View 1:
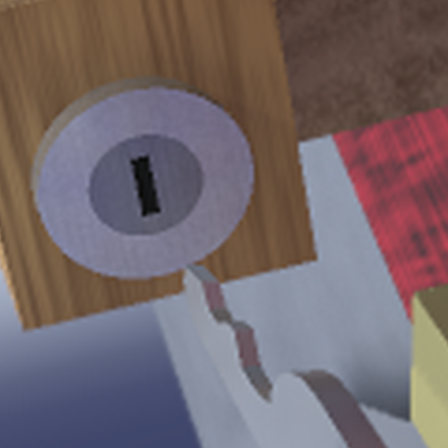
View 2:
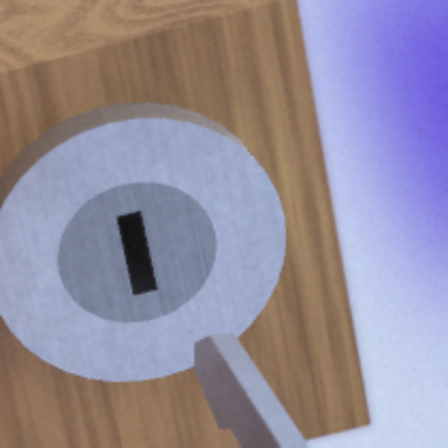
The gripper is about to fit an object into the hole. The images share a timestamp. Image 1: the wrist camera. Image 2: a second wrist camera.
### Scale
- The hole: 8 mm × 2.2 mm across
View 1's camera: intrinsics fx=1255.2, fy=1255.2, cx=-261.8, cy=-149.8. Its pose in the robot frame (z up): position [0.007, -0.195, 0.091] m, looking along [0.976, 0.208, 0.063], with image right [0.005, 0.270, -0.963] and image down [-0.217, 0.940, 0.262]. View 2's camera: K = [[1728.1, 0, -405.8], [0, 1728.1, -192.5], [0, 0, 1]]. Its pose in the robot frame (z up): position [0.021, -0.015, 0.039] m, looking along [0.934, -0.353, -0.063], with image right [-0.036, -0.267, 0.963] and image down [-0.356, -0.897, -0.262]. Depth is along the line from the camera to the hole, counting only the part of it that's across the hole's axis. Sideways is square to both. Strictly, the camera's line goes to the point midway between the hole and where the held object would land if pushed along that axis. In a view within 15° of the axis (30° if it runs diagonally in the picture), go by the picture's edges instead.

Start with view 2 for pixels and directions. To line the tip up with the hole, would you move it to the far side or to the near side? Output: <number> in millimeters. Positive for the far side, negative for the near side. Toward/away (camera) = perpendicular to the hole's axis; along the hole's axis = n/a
0.6

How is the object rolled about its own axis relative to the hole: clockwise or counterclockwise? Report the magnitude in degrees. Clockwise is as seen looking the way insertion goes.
Clockwise, 11°

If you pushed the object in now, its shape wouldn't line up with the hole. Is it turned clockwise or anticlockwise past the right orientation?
It's turned clockwise past it.

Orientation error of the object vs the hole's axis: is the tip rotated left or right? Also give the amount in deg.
Left, 1°
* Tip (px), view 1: (192, 274)
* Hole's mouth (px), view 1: (145, 185)
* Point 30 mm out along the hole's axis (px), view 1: (247, 356)
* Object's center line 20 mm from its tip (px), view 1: (268, 408)
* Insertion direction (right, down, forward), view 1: [-0.02, -0.29, 0.96]
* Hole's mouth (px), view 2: (136, 253)
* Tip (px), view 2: (205, 354)
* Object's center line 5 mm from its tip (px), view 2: (230, 394)
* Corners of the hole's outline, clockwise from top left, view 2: (115, 216), (140, 210), (157, 289), (133, 295)
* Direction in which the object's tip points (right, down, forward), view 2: [-0.03, -0.28, 0.96]
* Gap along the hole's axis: 16.0 mm
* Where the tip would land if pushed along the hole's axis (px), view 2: (139, 244)
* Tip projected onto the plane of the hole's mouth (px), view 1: (143, 191)
